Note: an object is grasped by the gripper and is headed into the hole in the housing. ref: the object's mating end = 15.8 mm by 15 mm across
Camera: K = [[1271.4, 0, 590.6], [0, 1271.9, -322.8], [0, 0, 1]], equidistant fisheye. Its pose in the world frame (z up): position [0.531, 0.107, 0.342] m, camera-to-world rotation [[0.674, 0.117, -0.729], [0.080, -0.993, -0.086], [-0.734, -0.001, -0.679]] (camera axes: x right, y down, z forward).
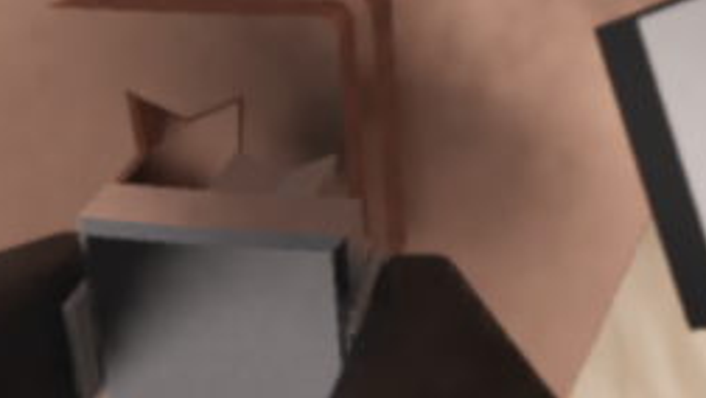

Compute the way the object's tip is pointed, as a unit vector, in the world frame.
[-0.74, -0.10, -0.66]

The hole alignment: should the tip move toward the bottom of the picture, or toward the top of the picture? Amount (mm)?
0 mm

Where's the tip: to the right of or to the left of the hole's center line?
right

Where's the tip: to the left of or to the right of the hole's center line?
right

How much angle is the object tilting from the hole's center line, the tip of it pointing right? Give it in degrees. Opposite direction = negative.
-2

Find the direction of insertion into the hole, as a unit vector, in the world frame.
[-0.72, -0.12, -0.69]

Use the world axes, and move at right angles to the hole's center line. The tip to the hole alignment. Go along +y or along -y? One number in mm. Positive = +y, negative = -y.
-1

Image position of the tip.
(290, 215)

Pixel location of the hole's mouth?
(190, 173)

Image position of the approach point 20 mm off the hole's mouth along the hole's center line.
(124, 245)

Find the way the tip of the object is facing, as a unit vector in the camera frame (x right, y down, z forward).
[-0.02, 0.02, 1.00]

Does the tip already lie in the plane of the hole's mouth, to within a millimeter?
no

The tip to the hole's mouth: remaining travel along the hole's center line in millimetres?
9 mm

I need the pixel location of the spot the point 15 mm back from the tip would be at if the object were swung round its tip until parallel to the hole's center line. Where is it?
(250, 278)

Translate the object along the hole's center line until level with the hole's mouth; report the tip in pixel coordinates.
(310, 183)
